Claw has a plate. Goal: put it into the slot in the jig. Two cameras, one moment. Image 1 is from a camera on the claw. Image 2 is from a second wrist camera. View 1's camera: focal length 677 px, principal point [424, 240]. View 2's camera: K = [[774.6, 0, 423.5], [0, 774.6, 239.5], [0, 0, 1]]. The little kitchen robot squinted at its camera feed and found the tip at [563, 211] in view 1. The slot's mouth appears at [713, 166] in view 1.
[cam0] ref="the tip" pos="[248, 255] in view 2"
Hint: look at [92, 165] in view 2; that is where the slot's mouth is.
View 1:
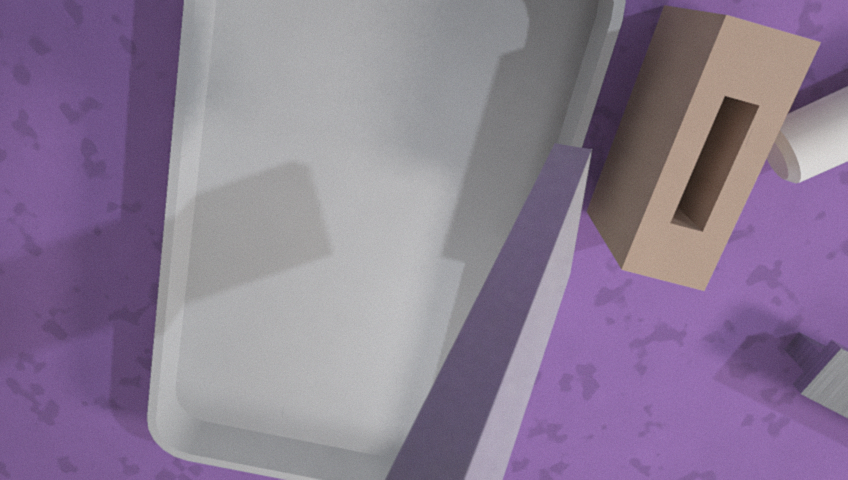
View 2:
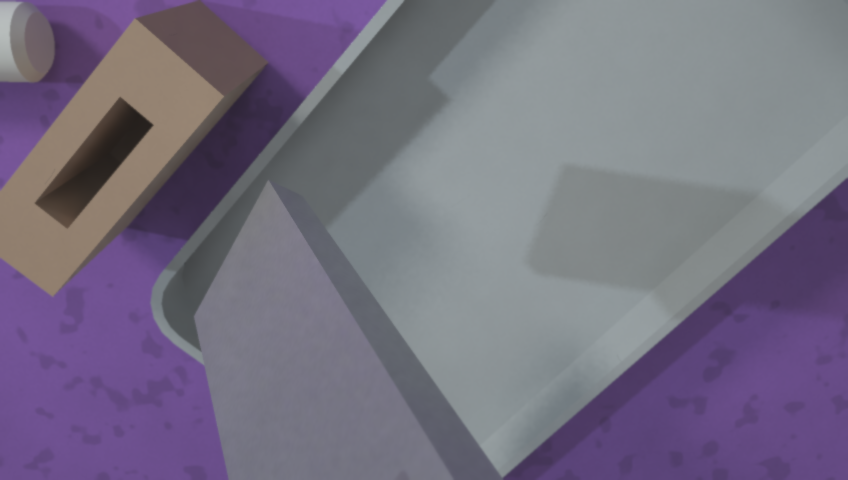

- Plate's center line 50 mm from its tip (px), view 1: [493, 386]
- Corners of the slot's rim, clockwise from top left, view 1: [724, 95], [759, 105], [702, 231], [669, 223]
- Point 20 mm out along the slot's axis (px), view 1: [754, 196]
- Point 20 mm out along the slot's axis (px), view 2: [41, 199]
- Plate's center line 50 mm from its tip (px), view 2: [313, 413]
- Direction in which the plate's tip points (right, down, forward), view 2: [-0.35, -0.35, 0.87]
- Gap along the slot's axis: 15.2 mm
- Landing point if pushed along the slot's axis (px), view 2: [266, 225]
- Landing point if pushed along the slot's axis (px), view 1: [550, 187]
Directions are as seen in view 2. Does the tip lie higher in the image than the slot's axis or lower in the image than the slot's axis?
Lower
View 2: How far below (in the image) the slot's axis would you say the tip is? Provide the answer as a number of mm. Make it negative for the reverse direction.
+11.8
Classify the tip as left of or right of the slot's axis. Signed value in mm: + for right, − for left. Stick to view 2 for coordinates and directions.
+31.7
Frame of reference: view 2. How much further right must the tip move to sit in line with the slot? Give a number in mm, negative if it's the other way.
-31.7
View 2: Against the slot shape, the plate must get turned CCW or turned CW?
CW
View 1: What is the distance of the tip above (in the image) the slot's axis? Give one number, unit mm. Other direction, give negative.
-4.9
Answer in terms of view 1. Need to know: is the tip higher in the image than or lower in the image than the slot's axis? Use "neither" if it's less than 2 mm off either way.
Lower
